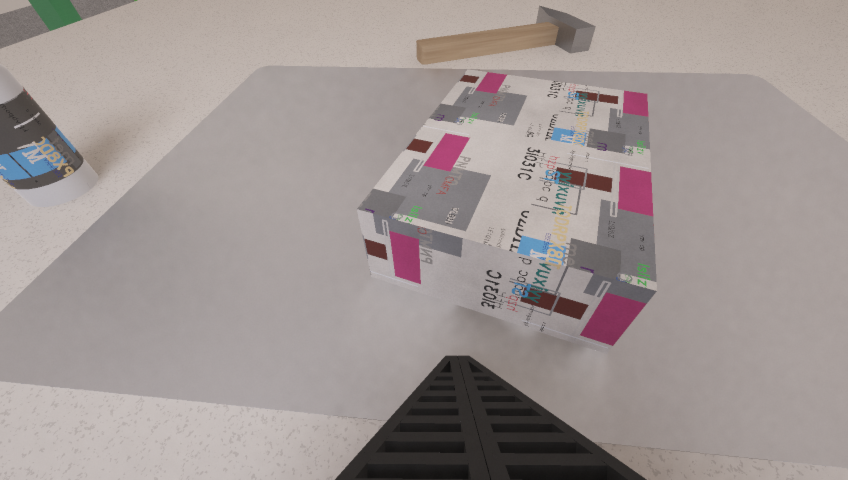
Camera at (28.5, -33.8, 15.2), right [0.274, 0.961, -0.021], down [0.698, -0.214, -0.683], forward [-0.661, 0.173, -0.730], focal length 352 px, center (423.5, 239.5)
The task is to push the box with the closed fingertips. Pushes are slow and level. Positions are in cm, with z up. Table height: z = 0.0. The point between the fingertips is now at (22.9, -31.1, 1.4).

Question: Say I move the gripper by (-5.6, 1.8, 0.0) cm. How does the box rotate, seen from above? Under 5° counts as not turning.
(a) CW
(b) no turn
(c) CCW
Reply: a

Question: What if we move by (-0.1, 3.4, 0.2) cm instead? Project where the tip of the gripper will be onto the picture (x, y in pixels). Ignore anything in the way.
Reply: (534, 334)

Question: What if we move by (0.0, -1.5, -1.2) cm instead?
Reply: (422, 382)

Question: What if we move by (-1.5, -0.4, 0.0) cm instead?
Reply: (436, 331)
